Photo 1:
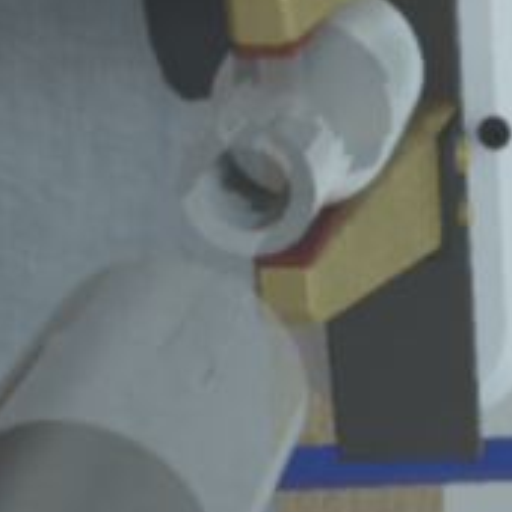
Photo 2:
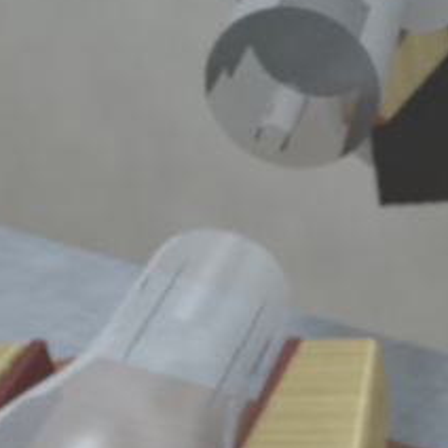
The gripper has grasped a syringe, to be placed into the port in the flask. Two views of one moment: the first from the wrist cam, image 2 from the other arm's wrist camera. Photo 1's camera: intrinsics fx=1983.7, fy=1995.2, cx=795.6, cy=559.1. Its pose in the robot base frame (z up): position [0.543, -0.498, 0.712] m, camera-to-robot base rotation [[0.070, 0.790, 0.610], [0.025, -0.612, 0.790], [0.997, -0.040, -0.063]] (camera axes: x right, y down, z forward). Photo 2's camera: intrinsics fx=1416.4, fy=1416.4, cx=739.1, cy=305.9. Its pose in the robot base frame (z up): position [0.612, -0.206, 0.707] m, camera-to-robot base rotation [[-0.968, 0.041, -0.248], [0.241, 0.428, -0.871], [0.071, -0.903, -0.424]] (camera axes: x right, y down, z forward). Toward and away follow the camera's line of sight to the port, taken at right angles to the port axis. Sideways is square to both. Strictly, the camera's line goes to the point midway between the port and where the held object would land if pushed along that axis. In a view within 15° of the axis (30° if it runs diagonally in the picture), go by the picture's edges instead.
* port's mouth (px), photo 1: (247, 189)
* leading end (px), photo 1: (230, 289)
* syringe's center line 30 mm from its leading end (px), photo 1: (123, 467)
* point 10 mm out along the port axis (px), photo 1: (227, 216)
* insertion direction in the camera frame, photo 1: [-0.07, -0.41, 0.91]
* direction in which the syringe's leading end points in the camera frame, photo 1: [0.01, -0.53, 0.85]
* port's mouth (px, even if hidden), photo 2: (220, 290)
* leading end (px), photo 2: (272, 139)
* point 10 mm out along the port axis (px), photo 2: (251, 238)
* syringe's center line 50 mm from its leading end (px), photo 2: (327, 11)
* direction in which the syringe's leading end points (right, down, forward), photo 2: [0.14, 0.45, -0.88]
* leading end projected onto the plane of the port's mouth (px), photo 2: (192, 261)
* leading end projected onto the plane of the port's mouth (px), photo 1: (283, 209)
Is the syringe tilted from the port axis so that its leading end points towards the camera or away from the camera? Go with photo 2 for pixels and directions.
towards
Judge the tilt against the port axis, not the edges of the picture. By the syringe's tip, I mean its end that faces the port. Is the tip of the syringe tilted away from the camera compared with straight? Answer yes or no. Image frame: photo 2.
no
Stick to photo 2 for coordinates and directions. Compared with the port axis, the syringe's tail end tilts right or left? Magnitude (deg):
left, 4°
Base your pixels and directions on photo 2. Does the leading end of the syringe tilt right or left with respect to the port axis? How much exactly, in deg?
right, 4°
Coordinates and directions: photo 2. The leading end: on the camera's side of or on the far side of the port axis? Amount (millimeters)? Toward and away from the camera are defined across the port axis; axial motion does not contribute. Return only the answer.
camera's side, 1.4 mm
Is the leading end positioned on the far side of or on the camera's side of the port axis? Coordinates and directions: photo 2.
camera's side
